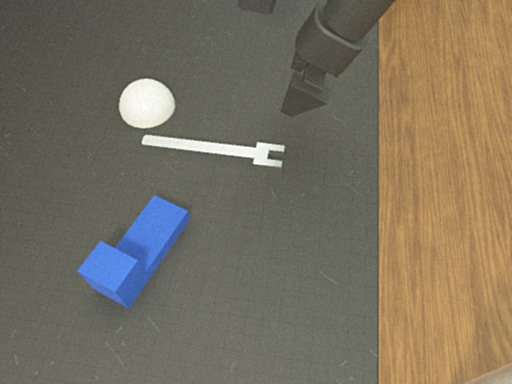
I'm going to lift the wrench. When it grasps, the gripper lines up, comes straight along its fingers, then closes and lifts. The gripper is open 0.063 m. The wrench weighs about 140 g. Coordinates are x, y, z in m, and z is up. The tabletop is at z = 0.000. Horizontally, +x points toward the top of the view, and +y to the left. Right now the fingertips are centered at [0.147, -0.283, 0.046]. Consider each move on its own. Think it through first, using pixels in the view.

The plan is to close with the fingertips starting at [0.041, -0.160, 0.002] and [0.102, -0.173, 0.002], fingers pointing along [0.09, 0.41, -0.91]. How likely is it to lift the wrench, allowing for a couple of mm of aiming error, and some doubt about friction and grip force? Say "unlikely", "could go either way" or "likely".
Open fingertips: [175, 196] and [191, 149]
Their height above the table: 0.002 m
Way in: a finger hits the wrench at [198, 147].
Answer: unlikely

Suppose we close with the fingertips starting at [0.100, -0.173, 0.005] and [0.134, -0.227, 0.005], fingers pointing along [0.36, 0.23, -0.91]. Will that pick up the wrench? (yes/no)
Open fingertips: [191, 149] and [240, 125]
Their height above the table: 0.005 m
Way in: a finger hits the wrench at [192, 150].
Answer: no

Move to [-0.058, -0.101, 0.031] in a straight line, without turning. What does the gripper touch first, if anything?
Path of the gripper's tip: [290, 90] to [90, 276]
Height above the table: 0.046 m to 0.031 m
After 0.208 m, a finger hits the stepped block at [126, 254].
Answer: The stepped block

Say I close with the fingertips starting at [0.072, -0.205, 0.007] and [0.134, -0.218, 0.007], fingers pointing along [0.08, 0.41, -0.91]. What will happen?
Open fingertips: [219, 169] and [232, 124]
Their height above the table: 0.007 m
Way in: clear.
The fingers overlap it by 0.004 m from their tips.
Width at the pads: 0.013 m
Once gripped, the pads press on it about 5° from head-on.
Weight: about 140 g
Center of mass: [218, 150]
The pads can hold that.
Answer: It's held firmly, and lifts cleanly.

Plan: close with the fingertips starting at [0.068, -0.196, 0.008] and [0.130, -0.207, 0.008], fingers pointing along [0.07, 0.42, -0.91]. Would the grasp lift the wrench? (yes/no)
Open fingertips: [210, 172] and [222, 127]
Their height above the table: 0.008 m
Way in: clear.
The fingers overlap it by 0.003 m from their tips.
Width at the pads: 0.012 m
Once gripped, the pads press on it head-on.
Weight: about 140 g
Center of mass: [218, 150]
The pads can hold that.
Answer: yes

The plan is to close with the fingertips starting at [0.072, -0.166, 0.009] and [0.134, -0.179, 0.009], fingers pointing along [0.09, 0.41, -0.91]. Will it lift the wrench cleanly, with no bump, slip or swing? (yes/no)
Open fingertips: [182, 168] and [198, 124]
Their height above the table: 0.009 m
Way in: clear.
The fingers overlap it by 0.002 m from their tips.
Width at the pads: 0.012 m
Once gripped, the pads press on it about 5° from head-on.
Weight: about 140 g
Center of mass: [218, 150]
The pads can hold that.
Answer: yes

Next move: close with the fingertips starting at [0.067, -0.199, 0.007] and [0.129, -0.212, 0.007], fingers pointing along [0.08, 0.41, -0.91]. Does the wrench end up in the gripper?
Open fingertips: [213, 173] and [226, 128]
Their height above the table: 0.007 m
Way in: clear.
The fingers overlap it by 0.004 m from their tips.
Width at the pads: 0.012 m
Once gripped, the pads press on it head-on.
Weight: about 140 g
Center of mass: [218, 150]
The pads can hold that.
Answer: Yes.

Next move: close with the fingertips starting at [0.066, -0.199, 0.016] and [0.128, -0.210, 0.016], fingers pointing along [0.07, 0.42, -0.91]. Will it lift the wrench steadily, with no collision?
Open fingertips: [212, 169] and [225, 123]
Their height above the table: 0.016 m
Way in: clear.
Between the pads: nothing. They close 0.006 m short of it.
Answer: No.
